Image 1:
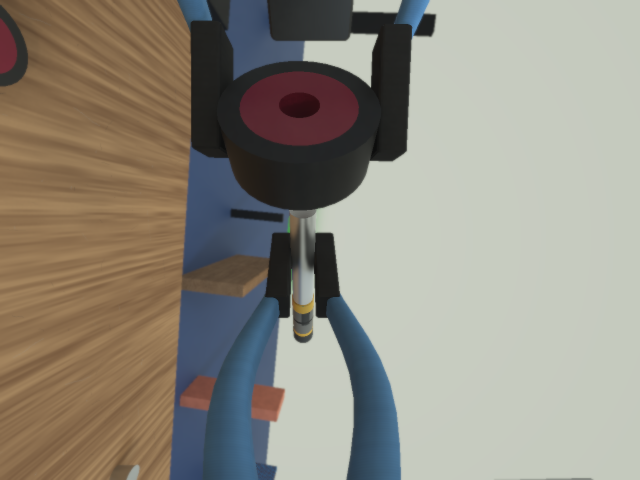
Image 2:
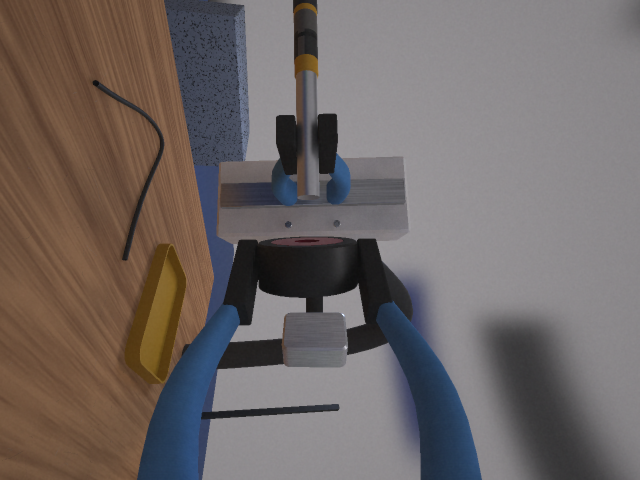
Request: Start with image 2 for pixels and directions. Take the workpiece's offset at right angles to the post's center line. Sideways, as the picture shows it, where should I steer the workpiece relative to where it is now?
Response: Further right
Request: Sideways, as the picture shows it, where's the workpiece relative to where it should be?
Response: Too far left
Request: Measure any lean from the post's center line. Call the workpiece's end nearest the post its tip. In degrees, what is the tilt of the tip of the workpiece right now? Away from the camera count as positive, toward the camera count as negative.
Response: -12°
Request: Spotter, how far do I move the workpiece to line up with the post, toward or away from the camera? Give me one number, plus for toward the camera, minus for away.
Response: -2 mm
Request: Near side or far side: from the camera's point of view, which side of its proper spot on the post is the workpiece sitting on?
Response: Near side
